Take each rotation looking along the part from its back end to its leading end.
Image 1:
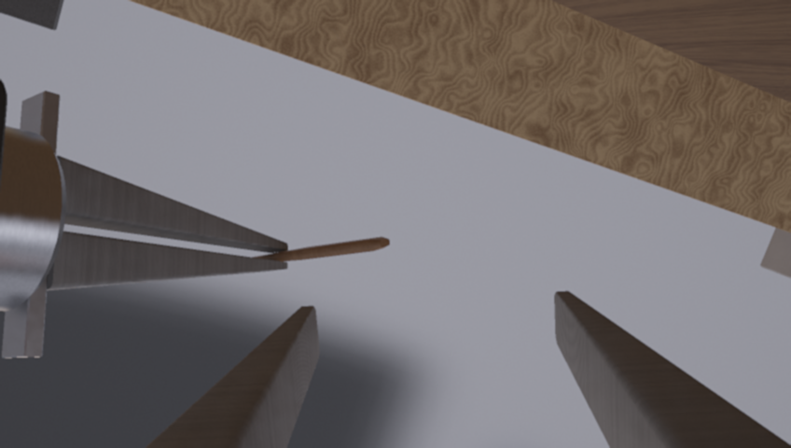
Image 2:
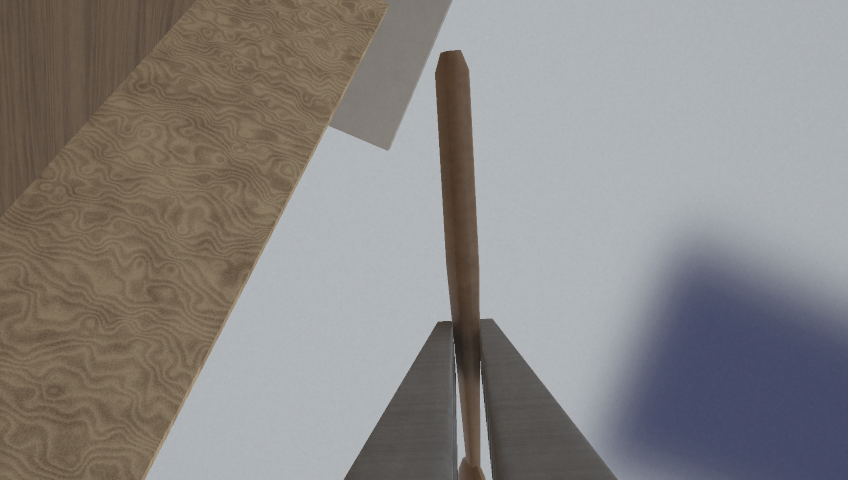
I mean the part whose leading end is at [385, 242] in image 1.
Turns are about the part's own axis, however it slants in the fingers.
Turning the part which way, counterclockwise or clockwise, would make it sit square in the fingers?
Counterclockwise
